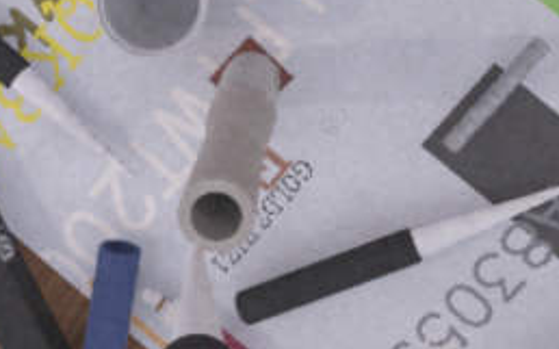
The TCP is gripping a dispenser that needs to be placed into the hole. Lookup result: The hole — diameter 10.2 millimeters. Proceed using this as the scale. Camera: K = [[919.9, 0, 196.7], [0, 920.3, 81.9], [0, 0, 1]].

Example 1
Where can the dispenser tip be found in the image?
(197,245)

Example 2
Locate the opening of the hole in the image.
(216,216)

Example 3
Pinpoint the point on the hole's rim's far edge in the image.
(209,240)

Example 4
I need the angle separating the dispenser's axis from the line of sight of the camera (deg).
20°

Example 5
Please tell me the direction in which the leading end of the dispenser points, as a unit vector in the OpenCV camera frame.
[0.00, -0.17, 0.99]

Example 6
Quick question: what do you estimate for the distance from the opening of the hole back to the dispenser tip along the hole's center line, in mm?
4.2 mm

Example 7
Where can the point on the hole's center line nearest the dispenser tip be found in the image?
(214,224)

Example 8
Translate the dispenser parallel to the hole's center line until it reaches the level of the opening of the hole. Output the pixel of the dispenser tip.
(199,236)

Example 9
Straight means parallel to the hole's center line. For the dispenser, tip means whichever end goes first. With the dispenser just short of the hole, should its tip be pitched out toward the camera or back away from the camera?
Out toward the camera

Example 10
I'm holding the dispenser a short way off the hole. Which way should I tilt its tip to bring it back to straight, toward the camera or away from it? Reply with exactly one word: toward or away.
toward

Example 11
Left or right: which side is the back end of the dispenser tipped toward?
Right

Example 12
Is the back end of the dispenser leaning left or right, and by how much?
Right, 6°

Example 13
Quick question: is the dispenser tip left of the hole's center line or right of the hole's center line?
left

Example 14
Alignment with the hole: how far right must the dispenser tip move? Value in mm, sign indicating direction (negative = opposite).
2.0

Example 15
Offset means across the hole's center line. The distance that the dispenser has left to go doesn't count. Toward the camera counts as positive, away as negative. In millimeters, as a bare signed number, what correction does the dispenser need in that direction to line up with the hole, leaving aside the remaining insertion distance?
4.9

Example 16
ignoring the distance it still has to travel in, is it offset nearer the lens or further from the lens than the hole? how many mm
further from the lens, 4.9 mm

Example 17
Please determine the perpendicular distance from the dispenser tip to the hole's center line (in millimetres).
5.3 mm

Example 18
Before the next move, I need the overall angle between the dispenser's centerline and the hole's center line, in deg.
7°
